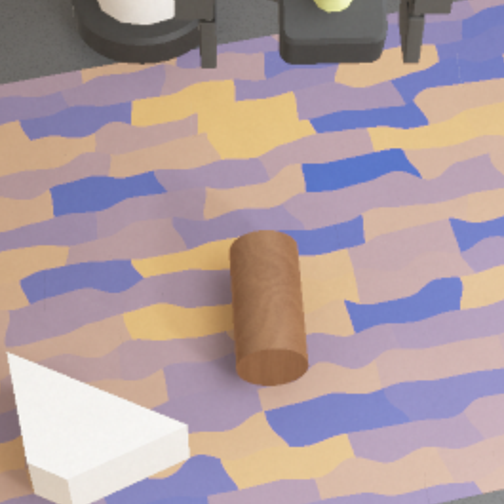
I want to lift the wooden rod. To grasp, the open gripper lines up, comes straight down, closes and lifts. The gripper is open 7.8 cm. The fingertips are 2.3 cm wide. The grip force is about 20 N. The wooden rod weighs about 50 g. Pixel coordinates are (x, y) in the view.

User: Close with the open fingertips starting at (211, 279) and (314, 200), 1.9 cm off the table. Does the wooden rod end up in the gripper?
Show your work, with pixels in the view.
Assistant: Way in: clear.
The fingers overlap it by 1.9 cm from their tips.
They only catch its edge, so the first finger pushes it aside.
Answer: No.
